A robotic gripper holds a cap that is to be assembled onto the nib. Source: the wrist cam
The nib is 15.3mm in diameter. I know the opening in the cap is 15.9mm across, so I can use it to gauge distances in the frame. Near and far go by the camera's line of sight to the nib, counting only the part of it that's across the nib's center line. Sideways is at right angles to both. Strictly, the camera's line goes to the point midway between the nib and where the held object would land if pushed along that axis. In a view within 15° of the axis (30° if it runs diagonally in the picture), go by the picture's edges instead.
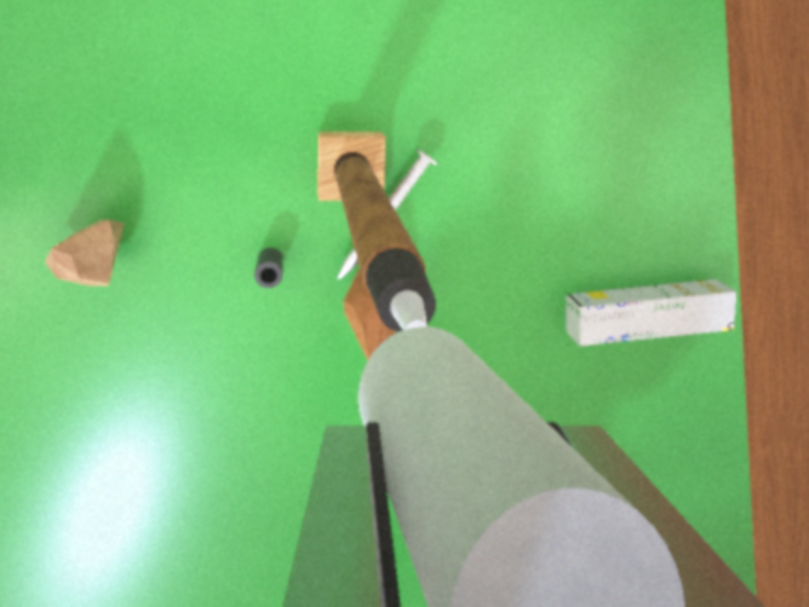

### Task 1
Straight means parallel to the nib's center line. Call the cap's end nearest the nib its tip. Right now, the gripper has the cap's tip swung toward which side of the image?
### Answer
Left
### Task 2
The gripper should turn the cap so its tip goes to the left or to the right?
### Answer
So the tip goes to the right.
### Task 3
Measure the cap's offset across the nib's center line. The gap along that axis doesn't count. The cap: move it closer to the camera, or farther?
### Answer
Farther
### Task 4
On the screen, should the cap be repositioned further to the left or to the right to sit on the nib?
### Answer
It should be repositioned further to the right.
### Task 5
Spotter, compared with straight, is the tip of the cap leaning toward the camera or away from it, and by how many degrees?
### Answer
Away from the camera, 12°
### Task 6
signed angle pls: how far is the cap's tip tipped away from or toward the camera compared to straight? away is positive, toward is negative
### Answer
+12°
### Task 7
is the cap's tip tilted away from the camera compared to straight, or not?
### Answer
yes
